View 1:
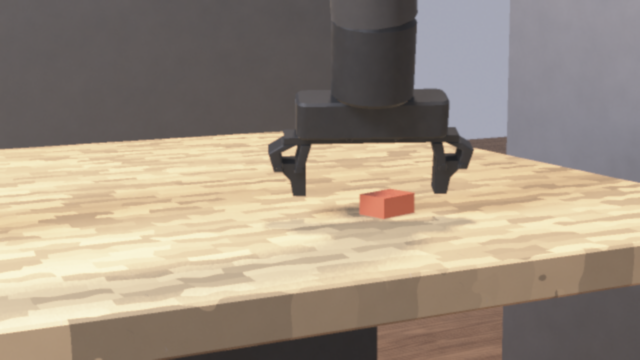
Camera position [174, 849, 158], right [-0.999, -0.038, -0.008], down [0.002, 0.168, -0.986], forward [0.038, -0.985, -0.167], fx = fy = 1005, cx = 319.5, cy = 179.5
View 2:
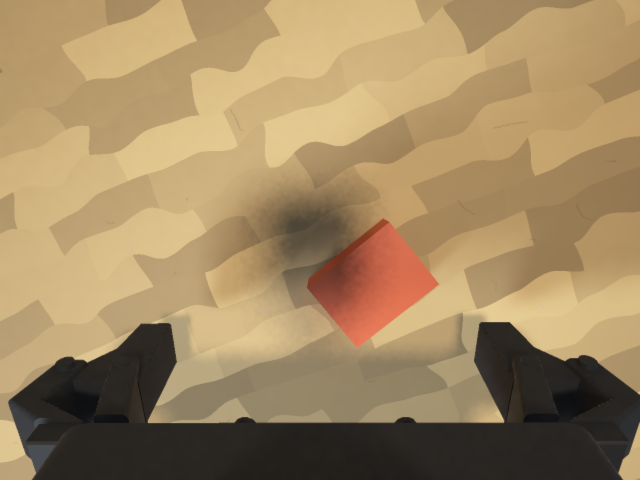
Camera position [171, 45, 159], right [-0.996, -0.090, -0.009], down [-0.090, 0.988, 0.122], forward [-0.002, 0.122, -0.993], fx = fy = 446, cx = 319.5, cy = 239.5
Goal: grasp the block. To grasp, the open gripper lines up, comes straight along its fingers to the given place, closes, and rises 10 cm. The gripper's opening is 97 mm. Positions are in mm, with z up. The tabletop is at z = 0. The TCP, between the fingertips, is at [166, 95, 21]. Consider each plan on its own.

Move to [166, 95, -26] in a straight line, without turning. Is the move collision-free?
No

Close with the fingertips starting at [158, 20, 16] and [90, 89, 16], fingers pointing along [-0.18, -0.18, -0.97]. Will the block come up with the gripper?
No.

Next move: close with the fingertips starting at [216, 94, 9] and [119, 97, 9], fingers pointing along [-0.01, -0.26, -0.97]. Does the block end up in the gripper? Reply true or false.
false

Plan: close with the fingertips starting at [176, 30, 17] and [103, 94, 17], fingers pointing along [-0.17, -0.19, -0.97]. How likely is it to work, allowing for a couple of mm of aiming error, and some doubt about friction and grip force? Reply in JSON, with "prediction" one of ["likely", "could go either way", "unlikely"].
{"prediction": "could go either way"}

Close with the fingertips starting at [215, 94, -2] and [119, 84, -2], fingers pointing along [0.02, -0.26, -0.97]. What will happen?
A finger hits the table on the way in.
